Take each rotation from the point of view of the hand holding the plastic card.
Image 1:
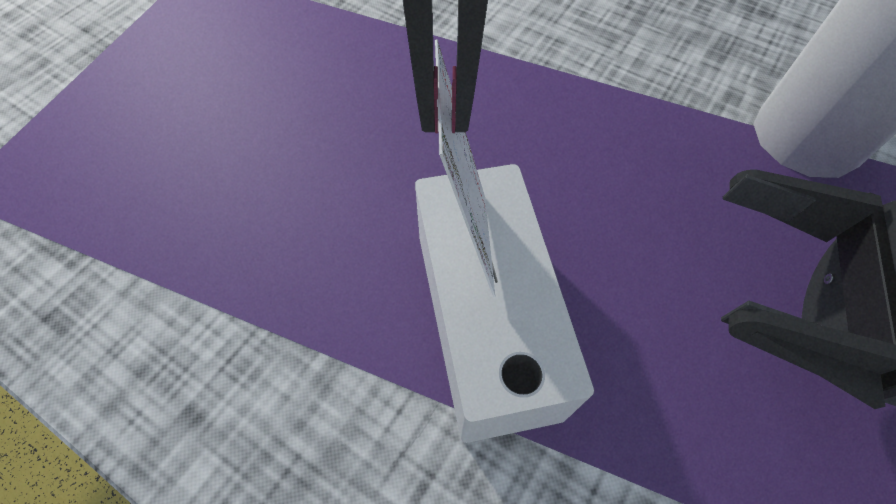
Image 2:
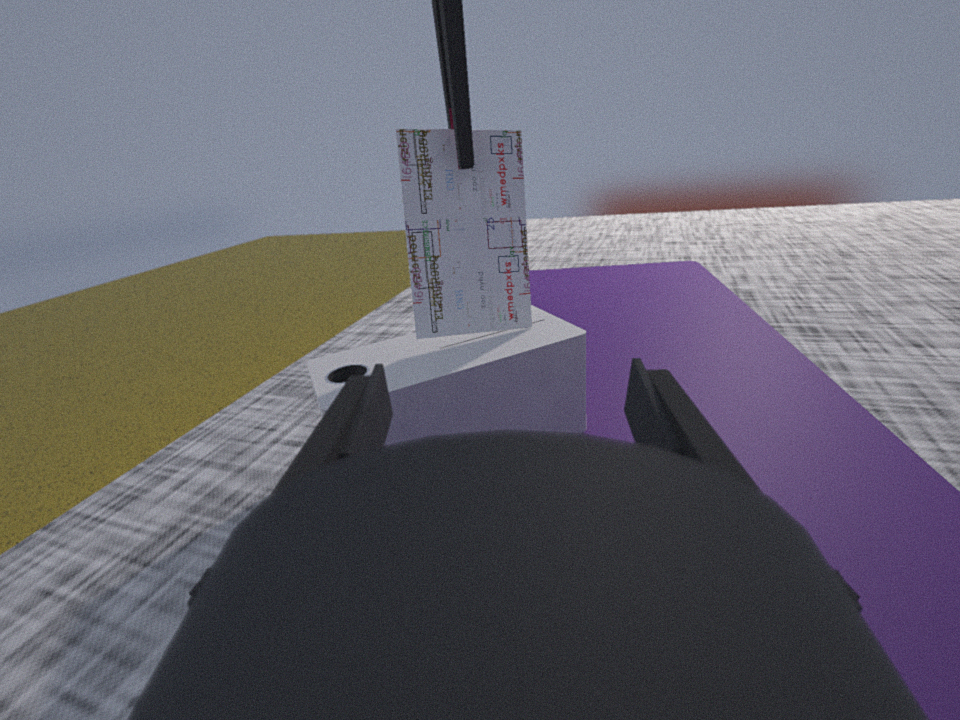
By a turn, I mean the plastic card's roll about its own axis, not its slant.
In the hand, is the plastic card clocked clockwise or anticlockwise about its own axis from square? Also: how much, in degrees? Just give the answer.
2° anticlockwise

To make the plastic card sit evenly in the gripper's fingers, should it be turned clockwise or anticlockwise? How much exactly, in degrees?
2° clockwise

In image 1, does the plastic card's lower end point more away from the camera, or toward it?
Away
